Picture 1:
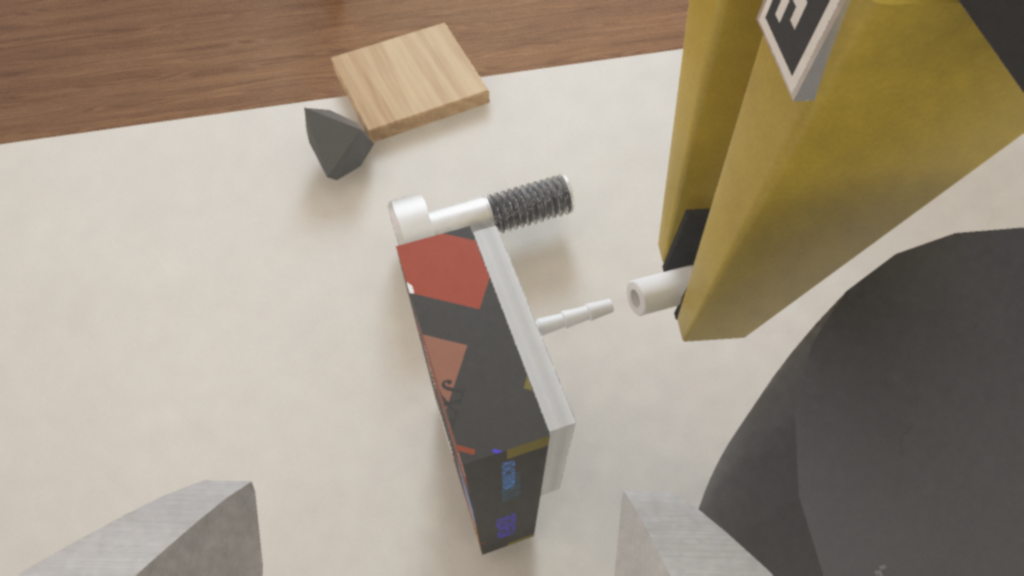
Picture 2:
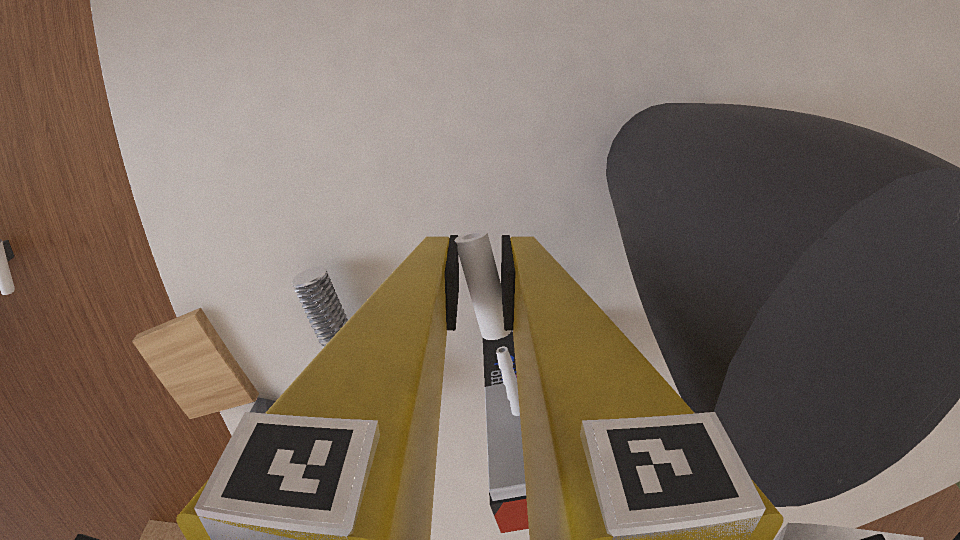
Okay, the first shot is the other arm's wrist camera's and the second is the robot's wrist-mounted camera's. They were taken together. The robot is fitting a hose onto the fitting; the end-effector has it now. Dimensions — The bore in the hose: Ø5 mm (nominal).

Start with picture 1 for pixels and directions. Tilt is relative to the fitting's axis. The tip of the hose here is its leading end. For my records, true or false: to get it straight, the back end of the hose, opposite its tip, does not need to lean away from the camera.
True
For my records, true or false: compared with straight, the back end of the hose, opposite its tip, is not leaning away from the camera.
False
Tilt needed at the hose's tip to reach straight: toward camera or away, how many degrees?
Away, 7°
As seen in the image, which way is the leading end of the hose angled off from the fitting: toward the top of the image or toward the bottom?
top
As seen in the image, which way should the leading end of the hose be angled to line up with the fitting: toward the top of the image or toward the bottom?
bottom
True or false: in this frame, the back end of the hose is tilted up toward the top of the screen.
False
